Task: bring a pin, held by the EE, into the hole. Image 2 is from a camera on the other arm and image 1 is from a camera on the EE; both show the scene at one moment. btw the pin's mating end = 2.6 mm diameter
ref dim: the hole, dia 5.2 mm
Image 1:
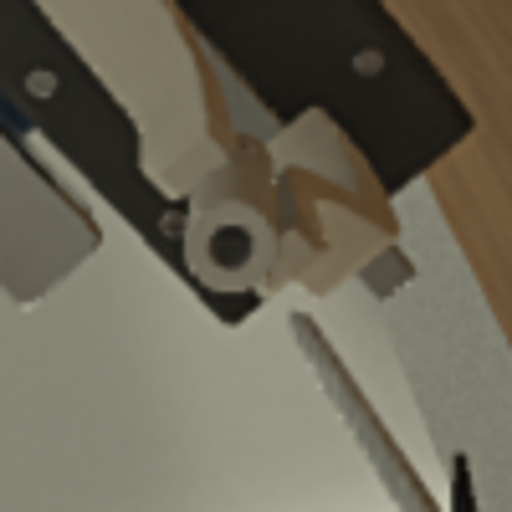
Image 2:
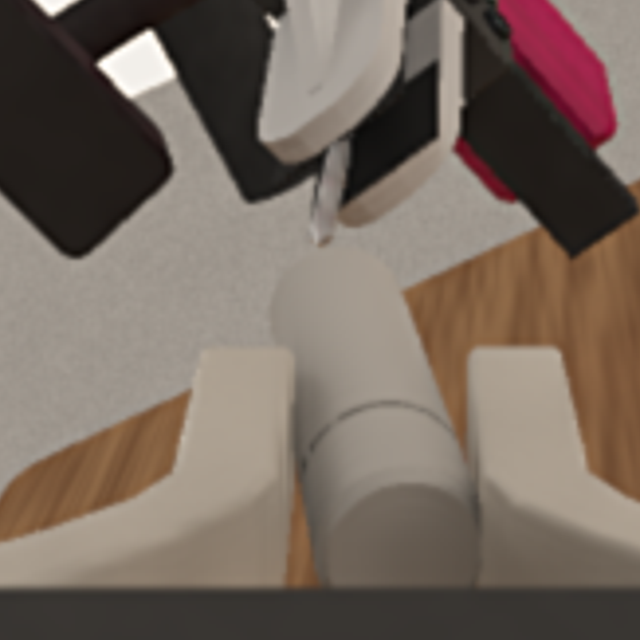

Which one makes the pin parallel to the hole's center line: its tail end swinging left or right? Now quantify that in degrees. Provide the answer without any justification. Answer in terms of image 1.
Left, 12.3 degrees
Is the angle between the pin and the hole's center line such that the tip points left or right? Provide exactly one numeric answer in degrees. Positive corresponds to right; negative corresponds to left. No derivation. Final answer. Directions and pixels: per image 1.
-12.3
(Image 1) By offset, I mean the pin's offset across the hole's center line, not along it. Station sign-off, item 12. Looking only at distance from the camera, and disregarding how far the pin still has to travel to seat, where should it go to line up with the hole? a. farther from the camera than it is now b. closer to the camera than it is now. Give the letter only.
a
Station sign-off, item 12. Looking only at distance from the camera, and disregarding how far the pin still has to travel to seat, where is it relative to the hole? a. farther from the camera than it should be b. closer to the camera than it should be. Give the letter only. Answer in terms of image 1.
b
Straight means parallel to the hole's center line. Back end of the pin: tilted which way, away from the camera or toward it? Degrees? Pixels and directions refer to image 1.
Away from the camera, 1.8°
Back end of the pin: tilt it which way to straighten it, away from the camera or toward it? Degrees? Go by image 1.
Toward the camera, 1.8°
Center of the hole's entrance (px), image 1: x=231, y=247
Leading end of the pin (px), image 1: x=292, y=311
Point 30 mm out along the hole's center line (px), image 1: x=225, y=343
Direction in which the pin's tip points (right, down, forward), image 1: [-0.21, -0.13, 0.97]
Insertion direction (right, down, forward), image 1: [0.00, -0.10, 0.99]
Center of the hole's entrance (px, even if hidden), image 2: x=335, y=307
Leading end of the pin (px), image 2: x=318, y=243
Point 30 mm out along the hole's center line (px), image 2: x=300, y=179
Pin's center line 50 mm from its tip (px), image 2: x=340, y=146
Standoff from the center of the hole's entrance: 30 mm
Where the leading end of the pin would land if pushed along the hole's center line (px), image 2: x=357, y=382
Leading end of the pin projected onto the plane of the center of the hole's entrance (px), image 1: x=285, y=222
